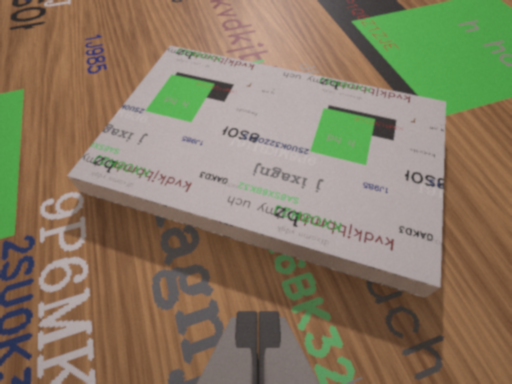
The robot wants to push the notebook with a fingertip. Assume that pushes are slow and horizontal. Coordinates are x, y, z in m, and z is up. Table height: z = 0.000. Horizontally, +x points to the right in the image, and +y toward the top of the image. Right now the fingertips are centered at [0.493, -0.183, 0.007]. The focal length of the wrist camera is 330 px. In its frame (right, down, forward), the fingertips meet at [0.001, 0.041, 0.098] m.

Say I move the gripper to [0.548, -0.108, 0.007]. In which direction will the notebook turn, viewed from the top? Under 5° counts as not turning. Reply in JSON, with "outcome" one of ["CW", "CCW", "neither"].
{"outcome": "CCW"}
